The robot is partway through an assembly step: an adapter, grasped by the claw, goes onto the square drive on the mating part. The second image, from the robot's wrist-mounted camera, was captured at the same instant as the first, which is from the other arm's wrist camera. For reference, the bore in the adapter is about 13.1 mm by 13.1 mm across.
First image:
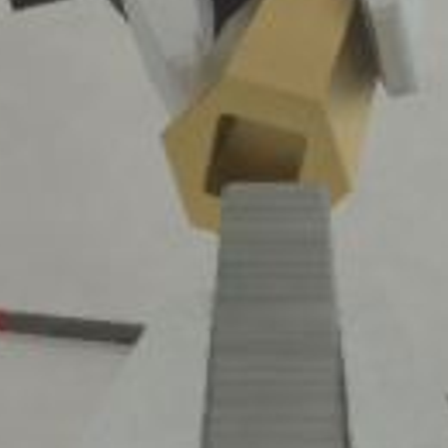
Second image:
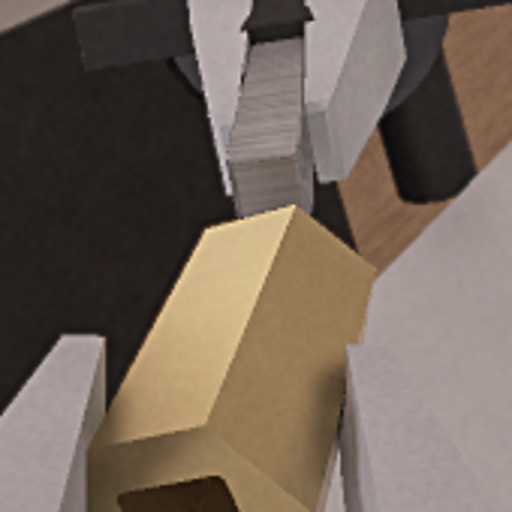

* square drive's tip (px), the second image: (268, 187)
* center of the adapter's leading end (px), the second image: (284, 290)
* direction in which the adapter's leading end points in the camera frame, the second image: [0.26, -0.28, 0.92]
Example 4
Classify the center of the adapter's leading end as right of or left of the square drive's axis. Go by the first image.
left
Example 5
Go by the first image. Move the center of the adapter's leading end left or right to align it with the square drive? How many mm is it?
2.9 mm right
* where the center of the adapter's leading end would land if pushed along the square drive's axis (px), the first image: (251, 259)
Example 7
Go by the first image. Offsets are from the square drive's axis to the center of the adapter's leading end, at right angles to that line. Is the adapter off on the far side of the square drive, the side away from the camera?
Yes
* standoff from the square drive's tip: 25.6 mm
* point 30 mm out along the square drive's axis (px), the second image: (255, 280)
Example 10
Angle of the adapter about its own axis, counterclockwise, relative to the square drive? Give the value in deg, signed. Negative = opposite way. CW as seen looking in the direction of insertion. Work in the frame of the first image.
+12
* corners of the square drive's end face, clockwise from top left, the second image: (230, 162), (294, 153), (305, 212), (242, 220)
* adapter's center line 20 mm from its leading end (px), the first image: (277, 107)
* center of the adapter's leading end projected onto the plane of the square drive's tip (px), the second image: (291, 210)
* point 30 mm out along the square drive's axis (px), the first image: (275, 121)
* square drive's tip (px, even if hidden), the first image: (275, 225)
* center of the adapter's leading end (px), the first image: (254, 164)
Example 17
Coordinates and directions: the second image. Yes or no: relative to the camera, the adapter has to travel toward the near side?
Yes
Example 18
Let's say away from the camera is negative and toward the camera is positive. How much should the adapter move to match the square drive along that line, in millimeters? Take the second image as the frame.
+3.6 mm
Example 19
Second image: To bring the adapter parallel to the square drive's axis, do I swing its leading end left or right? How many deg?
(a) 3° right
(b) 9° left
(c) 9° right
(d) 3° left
b
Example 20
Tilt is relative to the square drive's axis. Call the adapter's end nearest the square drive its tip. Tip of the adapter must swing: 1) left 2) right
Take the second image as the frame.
1
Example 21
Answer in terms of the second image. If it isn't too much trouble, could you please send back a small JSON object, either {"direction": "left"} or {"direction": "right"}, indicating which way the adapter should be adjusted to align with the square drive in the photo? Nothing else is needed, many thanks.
{"direction": "left"}
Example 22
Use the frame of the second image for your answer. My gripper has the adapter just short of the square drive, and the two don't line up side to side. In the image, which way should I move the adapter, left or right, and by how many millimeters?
Left, 4.1 mm
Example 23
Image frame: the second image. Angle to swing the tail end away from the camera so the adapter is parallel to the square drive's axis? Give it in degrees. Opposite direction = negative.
-3
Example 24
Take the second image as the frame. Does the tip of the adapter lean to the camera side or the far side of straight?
It leans to the camera side, by 3°.
